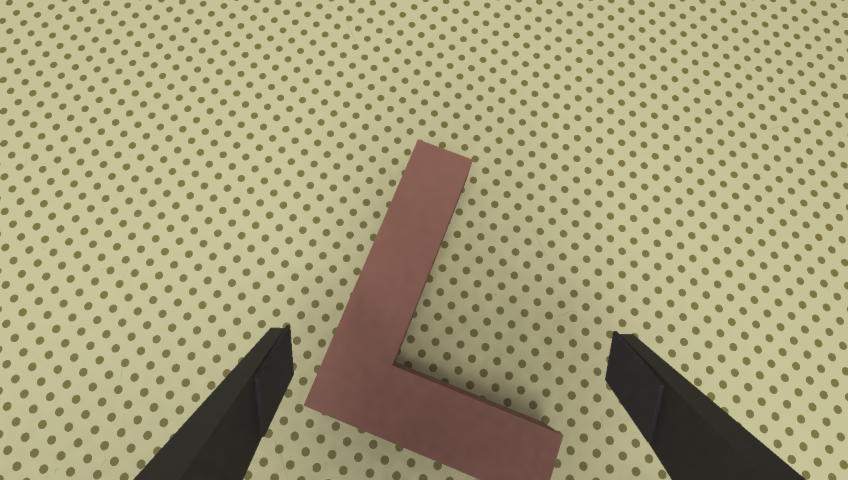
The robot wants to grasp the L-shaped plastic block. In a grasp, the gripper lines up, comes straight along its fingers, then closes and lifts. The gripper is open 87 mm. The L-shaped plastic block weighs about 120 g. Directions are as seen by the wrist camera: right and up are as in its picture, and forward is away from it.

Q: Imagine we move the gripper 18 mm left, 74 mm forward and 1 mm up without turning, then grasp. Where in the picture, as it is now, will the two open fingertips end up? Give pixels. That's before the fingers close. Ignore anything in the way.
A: (303, 304) and (498, 308)

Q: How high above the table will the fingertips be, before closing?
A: 8 mm

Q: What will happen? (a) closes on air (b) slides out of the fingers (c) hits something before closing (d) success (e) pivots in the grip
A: d
